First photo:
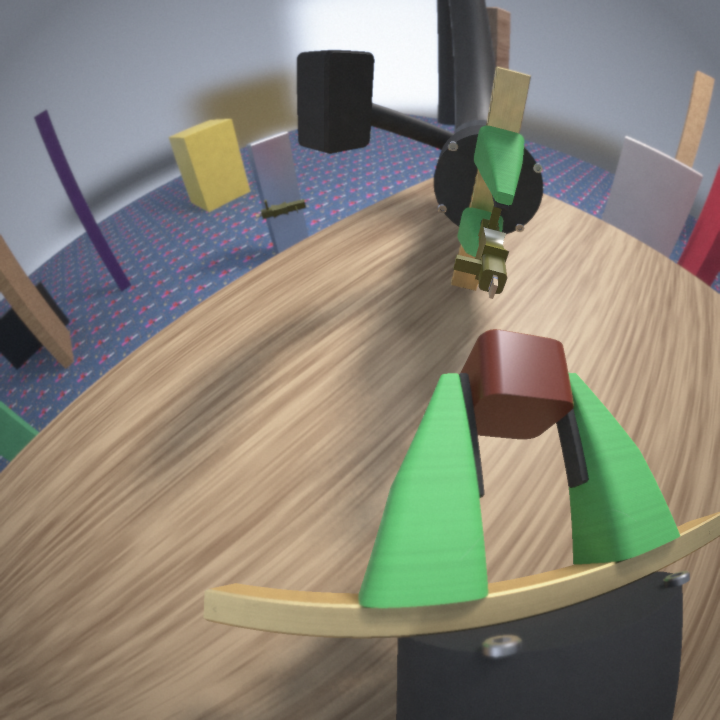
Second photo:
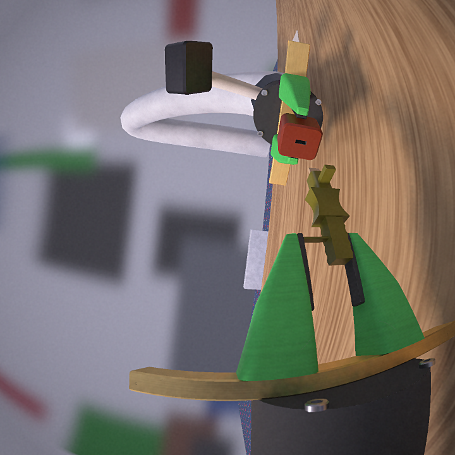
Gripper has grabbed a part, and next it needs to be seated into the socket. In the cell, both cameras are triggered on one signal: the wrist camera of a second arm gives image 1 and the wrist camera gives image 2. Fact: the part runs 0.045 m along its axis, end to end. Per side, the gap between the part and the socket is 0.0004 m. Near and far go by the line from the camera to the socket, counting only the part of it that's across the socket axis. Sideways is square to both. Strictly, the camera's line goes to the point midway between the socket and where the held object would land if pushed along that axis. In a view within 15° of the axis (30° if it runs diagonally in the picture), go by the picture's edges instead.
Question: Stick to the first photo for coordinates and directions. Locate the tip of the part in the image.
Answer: [493, 292]

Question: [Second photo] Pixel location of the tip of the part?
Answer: [313, 169]

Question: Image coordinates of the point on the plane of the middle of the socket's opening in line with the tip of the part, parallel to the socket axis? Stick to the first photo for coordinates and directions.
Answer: [501, 365]

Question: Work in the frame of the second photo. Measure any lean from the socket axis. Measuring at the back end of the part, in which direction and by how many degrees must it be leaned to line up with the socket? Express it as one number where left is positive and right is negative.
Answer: +5°

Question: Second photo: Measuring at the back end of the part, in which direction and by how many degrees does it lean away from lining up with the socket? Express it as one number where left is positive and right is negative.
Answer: -5°

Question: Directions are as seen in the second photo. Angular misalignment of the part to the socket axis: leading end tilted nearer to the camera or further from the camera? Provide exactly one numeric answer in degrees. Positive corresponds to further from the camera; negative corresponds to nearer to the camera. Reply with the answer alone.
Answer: -10

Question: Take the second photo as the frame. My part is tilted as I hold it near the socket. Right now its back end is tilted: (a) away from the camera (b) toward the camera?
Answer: a

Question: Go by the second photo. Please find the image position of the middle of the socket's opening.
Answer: [300, 142]

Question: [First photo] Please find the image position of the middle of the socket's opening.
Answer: [506, 358]

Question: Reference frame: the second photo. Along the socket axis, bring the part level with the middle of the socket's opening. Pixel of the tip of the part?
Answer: [306, 142]

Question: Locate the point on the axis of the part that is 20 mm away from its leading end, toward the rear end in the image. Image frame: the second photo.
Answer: [325, 203]

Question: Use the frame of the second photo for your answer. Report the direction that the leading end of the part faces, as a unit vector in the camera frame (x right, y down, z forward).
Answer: [0.00, -0.85, 0.52]

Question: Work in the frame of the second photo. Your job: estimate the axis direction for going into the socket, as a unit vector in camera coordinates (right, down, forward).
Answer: [0.15, -0.78, 0.61]

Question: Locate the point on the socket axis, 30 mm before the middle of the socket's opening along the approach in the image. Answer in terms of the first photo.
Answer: [495, 273]

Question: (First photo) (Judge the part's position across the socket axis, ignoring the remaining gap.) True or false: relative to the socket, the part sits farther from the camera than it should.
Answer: True

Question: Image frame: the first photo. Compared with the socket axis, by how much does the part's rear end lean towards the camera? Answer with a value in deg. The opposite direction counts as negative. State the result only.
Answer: -11

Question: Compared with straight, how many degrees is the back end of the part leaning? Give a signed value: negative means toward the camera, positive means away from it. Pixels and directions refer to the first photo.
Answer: +11°
